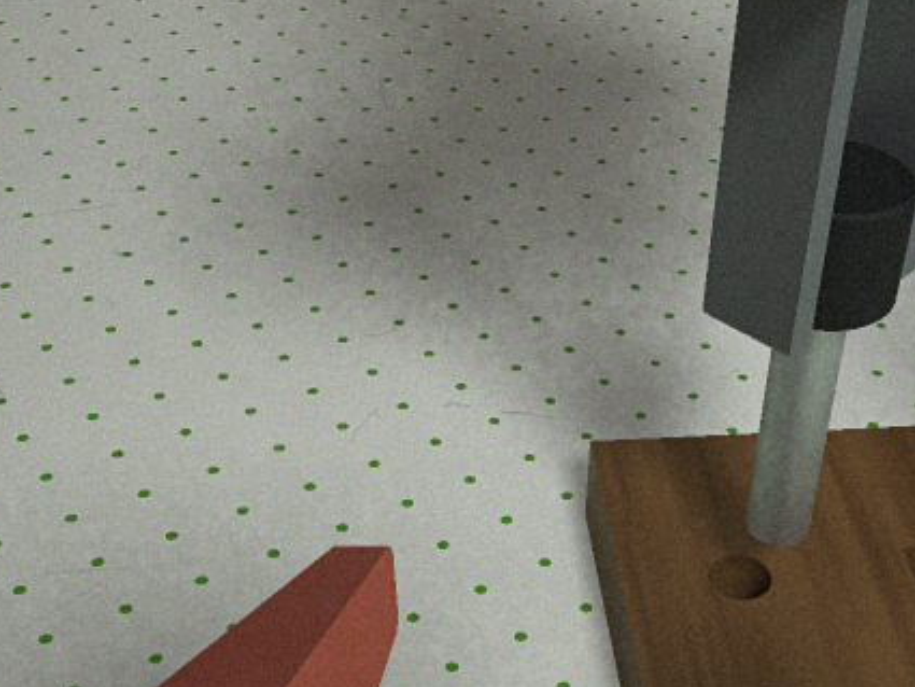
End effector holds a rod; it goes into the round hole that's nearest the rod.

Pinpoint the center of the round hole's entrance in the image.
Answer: (740, 577)
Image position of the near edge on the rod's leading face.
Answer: (773, 545)
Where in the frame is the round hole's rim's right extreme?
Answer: (771, 582)
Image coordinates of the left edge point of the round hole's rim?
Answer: (708, 571)
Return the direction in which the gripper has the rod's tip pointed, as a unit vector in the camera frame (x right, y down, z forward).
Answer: [-0.08, 0.78, 0.62]
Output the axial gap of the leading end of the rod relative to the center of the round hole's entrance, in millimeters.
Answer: 10.6 mm
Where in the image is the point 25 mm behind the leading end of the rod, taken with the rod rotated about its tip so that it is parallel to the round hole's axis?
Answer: (803, 369)
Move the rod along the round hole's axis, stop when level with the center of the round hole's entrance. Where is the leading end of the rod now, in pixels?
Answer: (765, 591)
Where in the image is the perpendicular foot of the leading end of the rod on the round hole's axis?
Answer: (749, 516)
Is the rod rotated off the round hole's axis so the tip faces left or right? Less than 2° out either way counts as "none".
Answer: none
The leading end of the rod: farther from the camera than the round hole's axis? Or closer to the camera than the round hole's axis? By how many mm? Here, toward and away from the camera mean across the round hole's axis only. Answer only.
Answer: closer, 1.9 mm
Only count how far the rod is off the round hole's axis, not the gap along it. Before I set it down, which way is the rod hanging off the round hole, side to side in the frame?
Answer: Right
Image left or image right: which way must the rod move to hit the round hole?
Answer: Image left
